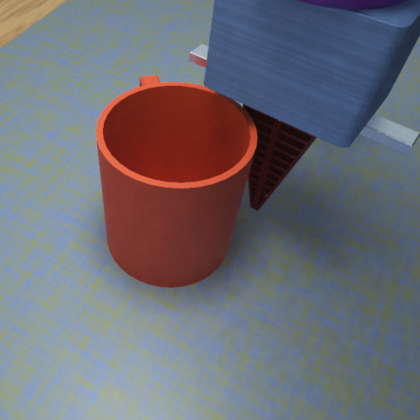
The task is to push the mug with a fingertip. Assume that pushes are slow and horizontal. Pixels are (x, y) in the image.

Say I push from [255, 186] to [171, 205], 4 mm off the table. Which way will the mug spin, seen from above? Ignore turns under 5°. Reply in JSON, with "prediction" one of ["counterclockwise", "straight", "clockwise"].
{"prediction": "counterclockwise"}

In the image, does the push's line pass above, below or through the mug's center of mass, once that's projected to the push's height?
Above it

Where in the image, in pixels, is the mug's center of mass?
[168, 189]
